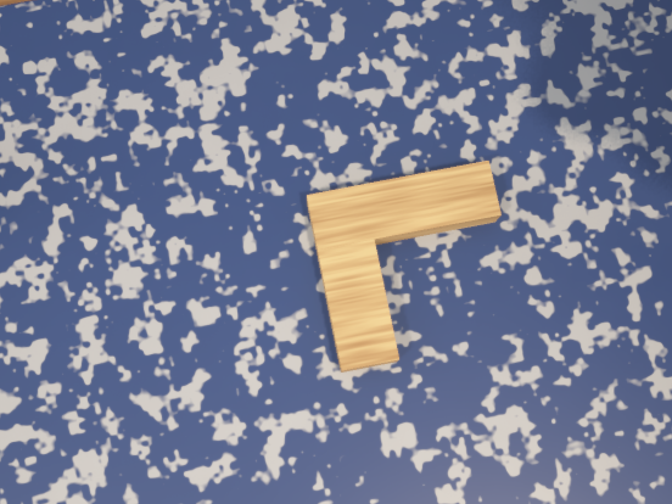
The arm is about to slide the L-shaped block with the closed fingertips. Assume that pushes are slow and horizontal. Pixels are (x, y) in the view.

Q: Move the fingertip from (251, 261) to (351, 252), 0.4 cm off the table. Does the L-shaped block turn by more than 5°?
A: No.
